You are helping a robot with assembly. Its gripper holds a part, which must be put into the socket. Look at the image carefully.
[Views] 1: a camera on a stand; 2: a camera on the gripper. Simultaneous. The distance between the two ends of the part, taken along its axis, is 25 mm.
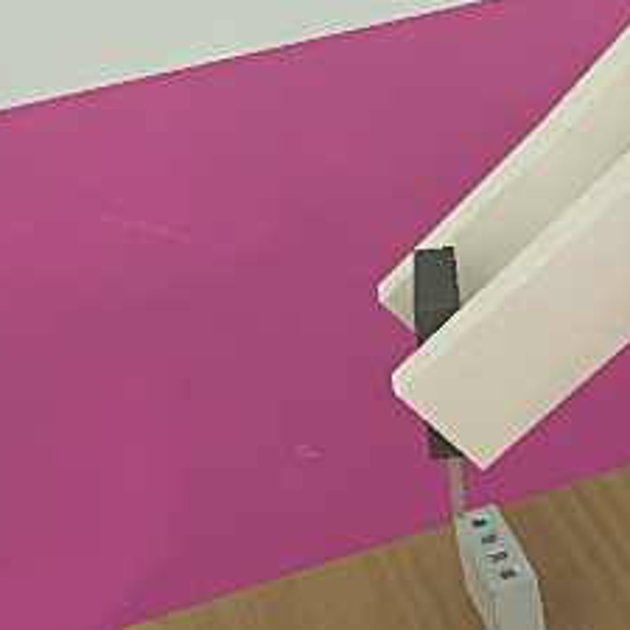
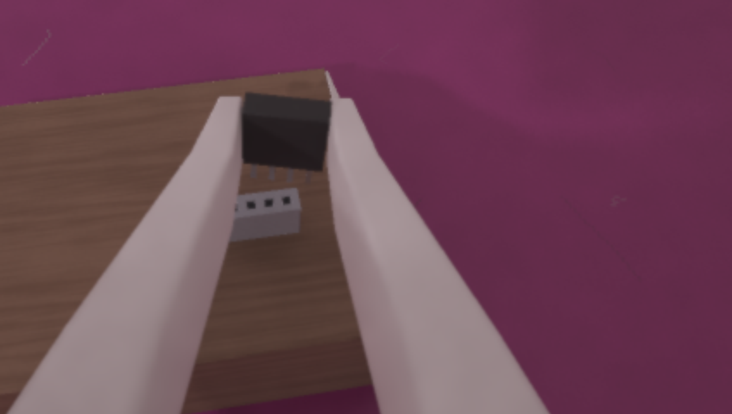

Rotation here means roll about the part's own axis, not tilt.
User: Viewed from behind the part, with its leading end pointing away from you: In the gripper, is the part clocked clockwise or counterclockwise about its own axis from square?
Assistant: Clockwise
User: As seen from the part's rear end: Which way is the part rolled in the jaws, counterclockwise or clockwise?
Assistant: Clockwise
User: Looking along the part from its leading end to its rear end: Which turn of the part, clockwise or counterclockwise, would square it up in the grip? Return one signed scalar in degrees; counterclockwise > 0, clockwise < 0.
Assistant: -4.7
